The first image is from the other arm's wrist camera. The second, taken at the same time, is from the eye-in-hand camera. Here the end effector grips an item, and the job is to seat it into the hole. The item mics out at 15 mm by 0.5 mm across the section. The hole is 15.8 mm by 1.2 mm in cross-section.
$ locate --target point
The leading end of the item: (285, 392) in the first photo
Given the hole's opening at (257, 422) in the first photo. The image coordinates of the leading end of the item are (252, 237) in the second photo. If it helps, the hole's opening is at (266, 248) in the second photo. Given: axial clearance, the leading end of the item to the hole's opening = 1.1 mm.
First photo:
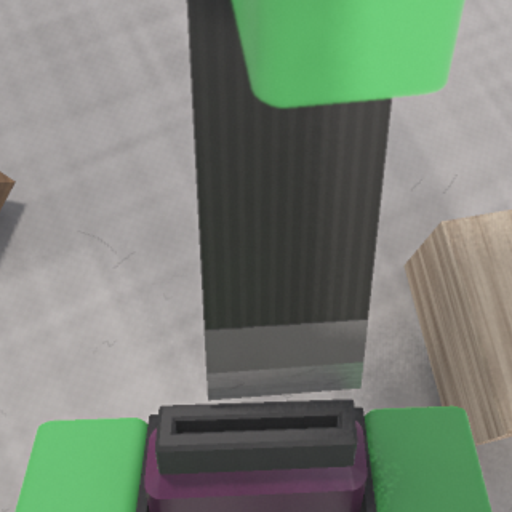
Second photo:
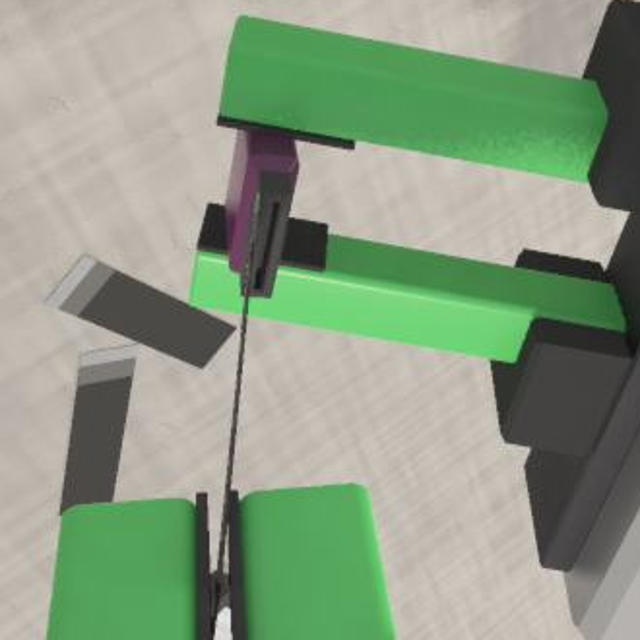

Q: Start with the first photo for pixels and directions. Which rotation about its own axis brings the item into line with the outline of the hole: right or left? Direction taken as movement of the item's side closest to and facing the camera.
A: Left

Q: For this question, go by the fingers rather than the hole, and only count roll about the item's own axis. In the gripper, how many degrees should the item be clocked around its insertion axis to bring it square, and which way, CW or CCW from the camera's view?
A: 6° CCW

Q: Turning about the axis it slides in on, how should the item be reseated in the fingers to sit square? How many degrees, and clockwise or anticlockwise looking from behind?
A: 6 degrees anticlockwise

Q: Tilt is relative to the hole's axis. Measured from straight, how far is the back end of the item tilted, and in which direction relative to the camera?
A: 7°, away from the camera

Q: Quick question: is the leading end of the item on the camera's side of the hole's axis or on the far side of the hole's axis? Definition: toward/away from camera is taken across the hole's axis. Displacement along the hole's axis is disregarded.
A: Far side
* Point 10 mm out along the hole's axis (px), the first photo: (257, 366)
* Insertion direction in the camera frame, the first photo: [-0.06, 0.77, 0.64]
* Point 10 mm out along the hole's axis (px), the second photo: (271, 298)
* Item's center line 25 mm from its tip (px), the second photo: (238, 375)
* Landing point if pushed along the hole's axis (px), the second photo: (252, 231)
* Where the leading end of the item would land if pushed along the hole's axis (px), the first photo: (284, 398)

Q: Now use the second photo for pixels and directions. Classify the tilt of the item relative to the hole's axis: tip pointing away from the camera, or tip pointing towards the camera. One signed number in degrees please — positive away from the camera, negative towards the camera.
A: 1
